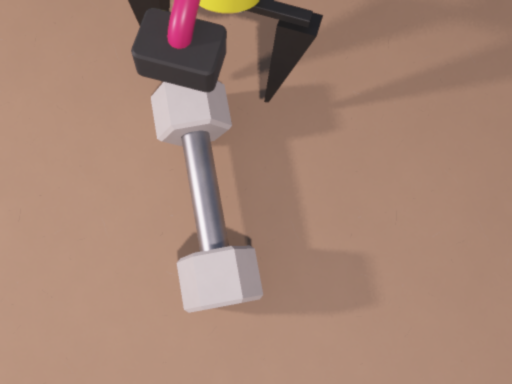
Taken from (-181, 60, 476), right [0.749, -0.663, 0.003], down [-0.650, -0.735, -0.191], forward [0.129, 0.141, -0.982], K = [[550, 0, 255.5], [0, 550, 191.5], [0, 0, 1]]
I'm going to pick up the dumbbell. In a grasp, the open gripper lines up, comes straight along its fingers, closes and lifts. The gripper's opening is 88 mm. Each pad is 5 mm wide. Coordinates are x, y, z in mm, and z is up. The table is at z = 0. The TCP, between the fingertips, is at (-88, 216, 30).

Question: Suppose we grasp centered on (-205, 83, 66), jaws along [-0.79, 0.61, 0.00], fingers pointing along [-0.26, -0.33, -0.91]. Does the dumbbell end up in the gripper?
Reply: No.
